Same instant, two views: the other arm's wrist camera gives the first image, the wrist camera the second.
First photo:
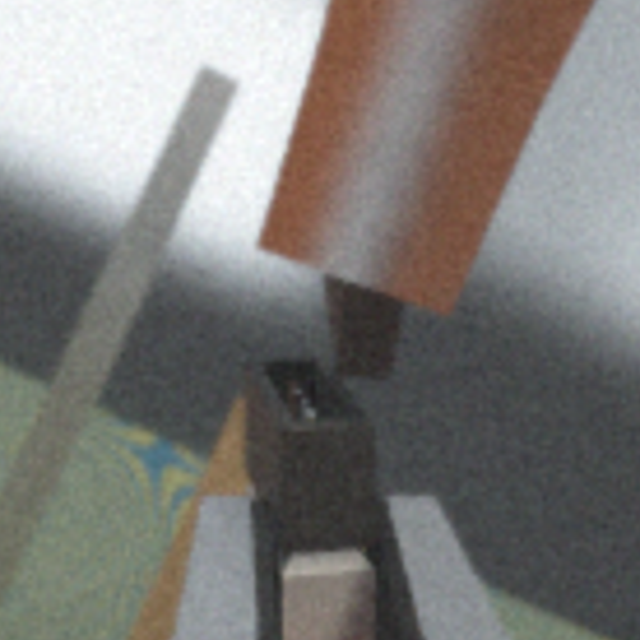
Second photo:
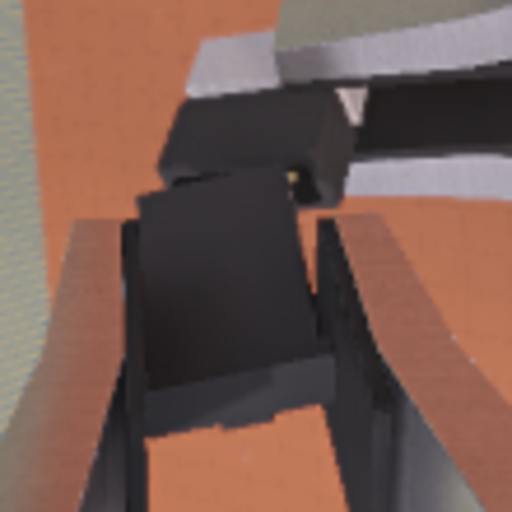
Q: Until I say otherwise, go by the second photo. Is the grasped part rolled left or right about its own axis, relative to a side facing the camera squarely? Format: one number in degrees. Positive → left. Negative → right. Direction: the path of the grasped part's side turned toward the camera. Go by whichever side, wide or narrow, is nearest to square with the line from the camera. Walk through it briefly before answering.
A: Across its tip, its midline runs from [140, 211] to [289, 179]
Square to the camera, that would run from [138, 204] to [290, 187]
So it's rolled about 8° left
Answer: 8

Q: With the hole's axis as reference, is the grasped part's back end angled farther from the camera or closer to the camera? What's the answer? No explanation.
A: closer

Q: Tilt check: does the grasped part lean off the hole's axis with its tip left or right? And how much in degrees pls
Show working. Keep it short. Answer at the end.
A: Tip at [214, 195]
20 mm back along its center line: [232, 342]
If it were straight, that would be at [162, 359]
The difference has a component of 62.1 px right
At about 11.39 px/mm, that's 62.1 / 11.39 = 5.5 mm
Its back end leans asin(5.5 / 20) = 16° that way, so its tip points left
Answer: left, 16°

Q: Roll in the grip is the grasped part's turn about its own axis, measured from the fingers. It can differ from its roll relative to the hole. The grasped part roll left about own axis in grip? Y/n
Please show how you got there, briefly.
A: Across its tip, its midline runs from [140, 211] to [289, 179]
Square in the fingers, that would run from [138, 197] to [290, 194]
So it's rolled about 14° left
Answer: yes

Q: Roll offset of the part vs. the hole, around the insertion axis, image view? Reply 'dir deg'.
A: cw 8

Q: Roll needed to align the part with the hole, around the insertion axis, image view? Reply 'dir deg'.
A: ccw 8

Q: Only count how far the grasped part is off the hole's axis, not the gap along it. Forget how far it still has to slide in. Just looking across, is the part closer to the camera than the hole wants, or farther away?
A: closer

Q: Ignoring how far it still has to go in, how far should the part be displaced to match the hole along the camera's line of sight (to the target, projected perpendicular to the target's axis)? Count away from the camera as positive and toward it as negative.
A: +3.9 mm
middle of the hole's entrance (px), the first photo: [304, 387]
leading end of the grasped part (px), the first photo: [355, 326]
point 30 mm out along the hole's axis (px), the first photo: [303, 59]
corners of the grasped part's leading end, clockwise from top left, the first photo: [322, 277], [373, 280], [392, 382], [334, 379]
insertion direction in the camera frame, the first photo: [0.01, 0.99, 0.17]
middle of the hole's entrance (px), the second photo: [245, 190]
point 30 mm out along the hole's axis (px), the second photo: [172, 438]
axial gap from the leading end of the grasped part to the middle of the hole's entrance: 5.4 mm
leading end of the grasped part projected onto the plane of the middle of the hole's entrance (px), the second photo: [226, 158]
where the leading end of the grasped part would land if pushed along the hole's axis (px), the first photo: [355, 382]

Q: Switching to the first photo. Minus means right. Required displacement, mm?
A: 4.6 mm

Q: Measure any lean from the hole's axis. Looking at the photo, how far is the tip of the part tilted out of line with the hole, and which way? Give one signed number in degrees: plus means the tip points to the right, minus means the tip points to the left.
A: -6°

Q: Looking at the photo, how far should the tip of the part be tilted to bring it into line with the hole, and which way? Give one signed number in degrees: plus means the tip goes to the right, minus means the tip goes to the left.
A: 6°
